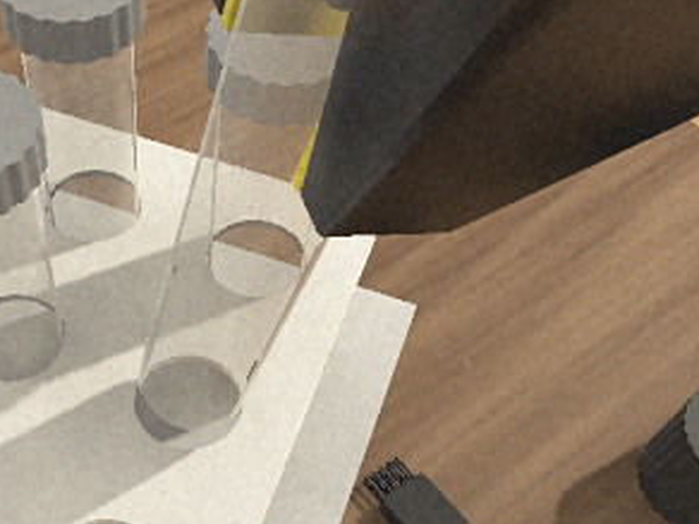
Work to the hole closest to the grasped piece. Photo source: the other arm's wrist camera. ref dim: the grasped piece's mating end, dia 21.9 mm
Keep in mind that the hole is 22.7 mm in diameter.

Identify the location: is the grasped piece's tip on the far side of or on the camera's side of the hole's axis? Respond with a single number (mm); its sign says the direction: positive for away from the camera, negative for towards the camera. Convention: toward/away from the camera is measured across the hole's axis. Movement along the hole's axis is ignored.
0
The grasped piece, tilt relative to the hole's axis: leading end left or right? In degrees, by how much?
Left, 9°
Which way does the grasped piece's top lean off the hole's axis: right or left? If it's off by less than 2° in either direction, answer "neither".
Right
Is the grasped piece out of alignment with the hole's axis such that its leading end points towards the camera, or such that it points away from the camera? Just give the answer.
Away
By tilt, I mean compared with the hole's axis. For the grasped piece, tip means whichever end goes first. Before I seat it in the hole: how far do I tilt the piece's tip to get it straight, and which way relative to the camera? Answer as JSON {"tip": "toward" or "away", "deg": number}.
{"tip": "toward", "deg": 3}
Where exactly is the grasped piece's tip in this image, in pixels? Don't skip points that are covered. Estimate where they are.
(192, 383)
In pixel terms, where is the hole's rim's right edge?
(242, 402)
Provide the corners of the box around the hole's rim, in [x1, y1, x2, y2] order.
[133, 354, 242, 448]
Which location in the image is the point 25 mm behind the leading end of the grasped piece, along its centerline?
(218, 317)
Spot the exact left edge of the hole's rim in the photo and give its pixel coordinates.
(133, 398)
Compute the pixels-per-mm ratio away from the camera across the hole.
4.2
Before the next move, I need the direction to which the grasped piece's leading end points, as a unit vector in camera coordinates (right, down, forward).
[-0.16, 0.45, 0.88]
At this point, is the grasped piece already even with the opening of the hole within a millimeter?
No
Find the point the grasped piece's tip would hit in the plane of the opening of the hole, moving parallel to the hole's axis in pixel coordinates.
(191, 402)
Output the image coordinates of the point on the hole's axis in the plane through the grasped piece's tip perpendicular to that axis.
(188, 380)
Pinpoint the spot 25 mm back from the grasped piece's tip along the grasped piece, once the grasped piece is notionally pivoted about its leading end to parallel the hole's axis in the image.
(195, 309)
